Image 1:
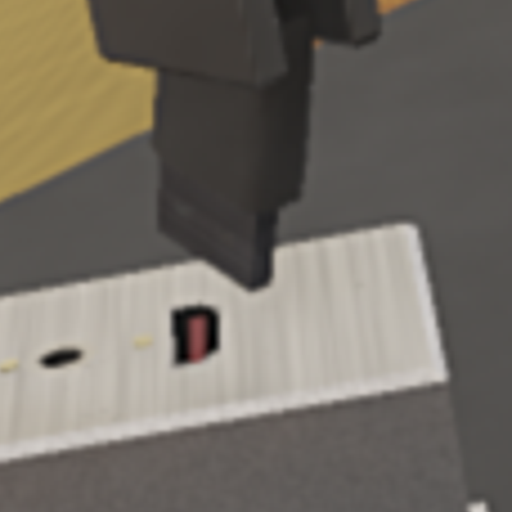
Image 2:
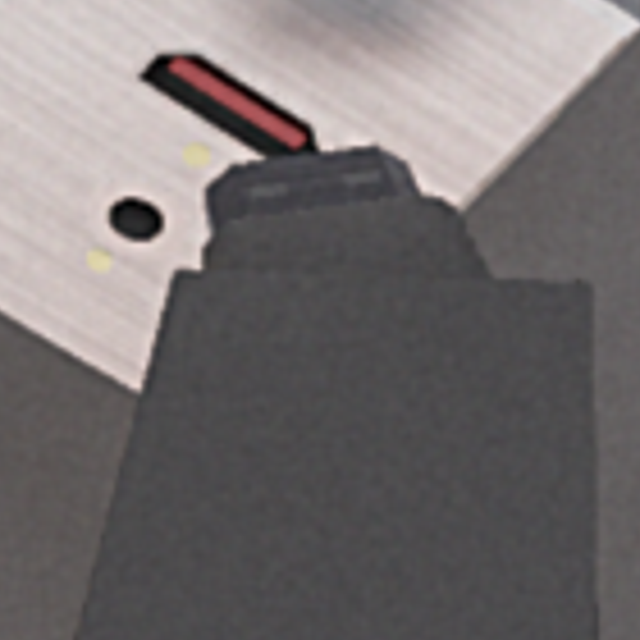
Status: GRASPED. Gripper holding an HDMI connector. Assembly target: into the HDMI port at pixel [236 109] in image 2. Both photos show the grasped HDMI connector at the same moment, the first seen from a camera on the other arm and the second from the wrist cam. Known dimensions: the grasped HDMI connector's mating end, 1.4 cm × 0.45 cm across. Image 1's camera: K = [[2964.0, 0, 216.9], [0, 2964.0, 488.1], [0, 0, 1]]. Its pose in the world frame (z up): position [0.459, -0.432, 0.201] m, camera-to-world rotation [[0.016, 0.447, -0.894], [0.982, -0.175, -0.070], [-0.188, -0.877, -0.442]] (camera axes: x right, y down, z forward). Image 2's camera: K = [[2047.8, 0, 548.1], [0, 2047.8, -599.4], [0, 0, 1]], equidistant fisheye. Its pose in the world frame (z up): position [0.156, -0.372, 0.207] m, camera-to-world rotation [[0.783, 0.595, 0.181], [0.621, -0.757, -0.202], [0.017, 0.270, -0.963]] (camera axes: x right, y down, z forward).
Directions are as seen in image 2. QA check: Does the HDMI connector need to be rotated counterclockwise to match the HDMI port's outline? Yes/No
No
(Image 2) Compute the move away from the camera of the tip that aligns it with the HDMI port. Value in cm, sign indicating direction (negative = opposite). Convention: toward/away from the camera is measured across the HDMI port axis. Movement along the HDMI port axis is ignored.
0.19
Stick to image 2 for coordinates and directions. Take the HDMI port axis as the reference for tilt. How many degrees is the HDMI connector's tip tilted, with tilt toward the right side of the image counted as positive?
-14°
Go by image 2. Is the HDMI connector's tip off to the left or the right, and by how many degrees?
The left, 14°
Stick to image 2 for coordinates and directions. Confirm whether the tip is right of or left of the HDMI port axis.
Right
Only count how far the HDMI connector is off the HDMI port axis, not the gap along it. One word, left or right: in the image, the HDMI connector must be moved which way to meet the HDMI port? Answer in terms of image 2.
left
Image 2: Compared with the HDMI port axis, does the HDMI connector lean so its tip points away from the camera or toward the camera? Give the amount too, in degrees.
Away, 9 degrees
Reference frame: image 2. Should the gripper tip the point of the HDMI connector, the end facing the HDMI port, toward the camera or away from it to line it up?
Toward the camera
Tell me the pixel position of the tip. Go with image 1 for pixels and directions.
(220, 256)
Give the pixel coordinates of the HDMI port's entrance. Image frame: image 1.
(195, 333)
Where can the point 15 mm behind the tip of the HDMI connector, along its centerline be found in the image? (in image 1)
(230, 116)
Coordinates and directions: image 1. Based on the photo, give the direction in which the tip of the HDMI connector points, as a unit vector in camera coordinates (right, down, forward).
[-0.06, 0.81, 0.58]
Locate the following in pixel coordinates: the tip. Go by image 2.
(305, 179)
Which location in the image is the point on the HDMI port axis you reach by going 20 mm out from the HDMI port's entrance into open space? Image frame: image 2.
(201, 288)
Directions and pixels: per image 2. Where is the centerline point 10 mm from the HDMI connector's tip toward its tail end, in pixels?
(335, 259)
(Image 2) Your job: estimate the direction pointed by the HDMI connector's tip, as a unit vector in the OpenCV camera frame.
[-0.29, -0.17, 0.94]
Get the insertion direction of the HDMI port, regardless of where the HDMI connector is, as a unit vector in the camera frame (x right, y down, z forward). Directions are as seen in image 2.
[-0.02, -0.27, 0.96]
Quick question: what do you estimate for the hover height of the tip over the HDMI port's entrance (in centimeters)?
0.91 cm
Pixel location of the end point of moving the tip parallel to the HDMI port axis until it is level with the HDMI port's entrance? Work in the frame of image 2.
(316, 103)
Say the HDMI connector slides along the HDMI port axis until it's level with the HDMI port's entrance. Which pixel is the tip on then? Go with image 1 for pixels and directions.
(238, 342)
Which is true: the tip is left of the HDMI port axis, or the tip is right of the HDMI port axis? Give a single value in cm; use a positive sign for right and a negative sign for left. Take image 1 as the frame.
0.39
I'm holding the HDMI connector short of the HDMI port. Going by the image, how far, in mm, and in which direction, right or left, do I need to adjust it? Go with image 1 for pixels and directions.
3.9 mm, left
